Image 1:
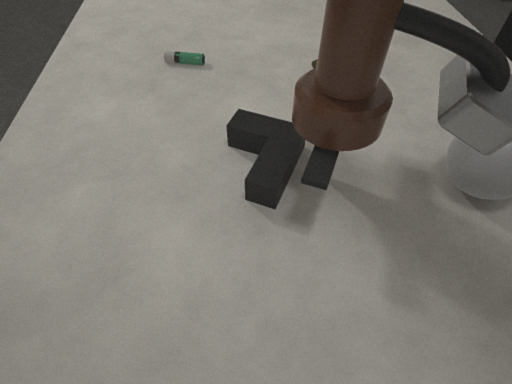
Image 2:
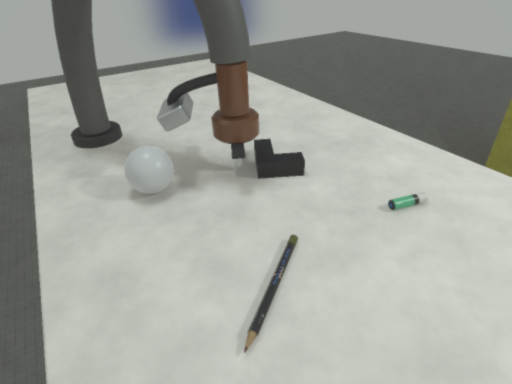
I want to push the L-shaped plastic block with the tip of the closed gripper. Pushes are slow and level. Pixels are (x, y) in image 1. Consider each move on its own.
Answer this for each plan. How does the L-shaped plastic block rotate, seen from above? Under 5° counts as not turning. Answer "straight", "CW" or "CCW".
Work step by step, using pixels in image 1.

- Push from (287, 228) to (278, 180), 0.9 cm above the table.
Center of mass: (268, 151)
Looking along the push, its line passes 0.4 cm right of the center of mass.
The fingertip meets that side 62° from head-on, so it slides along it, and the force ends up left of the center of mass.
That turns it clockwise.
Answer: CW

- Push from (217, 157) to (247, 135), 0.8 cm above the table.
Center of mass: (268, 151)
Looking along the push, its line passes 3.3 cm left of the center of mass.
Pushing on the left turns it clockwise.
Answer: CW
